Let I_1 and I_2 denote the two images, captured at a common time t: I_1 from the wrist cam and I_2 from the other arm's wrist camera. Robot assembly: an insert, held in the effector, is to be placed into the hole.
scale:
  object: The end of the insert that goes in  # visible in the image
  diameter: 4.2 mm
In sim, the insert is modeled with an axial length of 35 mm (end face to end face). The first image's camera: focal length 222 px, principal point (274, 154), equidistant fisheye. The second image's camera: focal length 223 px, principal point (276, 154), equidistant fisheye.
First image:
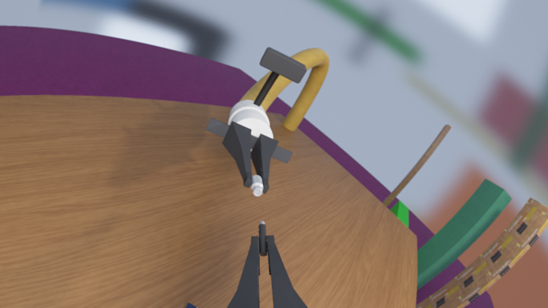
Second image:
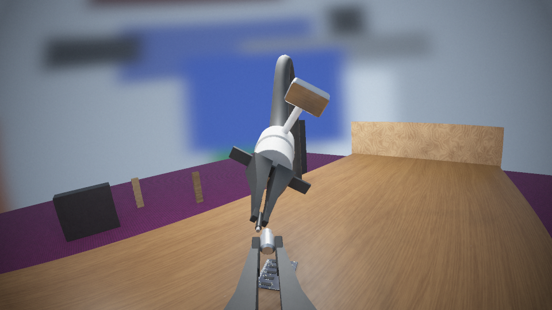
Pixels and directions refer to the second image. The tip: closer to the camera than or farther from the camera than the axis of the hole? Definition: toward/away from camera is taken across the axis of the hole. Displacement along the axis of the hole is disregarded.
farther
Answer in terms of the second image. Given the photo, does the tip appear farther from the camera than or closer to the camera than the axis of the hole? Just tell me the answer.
farther
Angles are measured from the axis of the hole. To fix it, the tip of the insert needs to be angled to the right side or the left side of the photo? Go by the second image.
It needs to be angled to the right side.
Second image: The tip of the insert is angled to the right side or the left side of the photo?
It is angled to the left side.
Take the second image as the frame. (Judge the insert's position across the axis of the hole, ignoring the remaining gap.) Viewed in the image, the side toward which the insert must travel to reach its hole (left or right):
Right
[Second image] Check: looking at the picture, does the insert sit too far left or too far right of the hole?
Too far left
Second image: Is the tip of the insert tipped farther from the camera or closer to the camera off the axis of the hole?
closer
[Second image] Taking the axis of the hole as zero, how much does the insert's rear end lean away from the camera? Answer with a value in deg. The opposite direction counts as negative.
3.9
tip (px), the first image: (262, 222)
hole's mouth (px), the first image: (257, 192)
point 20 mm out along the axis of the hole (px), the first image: (259, 206)
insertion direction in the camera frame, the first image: [-0.14, -0.41, 0.90]
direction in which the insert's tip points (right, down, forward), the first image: [-0.07, -0.45, 0.89]
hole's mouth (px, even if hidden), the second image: (267, 232)
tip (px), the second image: (257, 231)
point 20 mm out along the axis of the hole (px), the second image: (266, 219)
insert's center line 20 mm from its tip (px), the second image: (259, 220)
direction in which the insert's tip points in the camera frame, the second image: [0.00, 0.23, -0.97]
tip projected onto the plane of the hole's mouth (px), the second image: (257, 245)
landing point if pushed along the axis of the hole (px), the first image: (259, 207)
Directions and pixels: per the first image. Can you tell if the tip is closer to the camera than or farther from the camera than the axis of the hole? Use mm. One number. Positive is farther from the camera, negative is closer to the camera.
17.1
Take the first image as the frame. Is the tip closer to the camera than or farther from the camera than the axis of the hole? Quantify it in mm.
17.1 mm farther
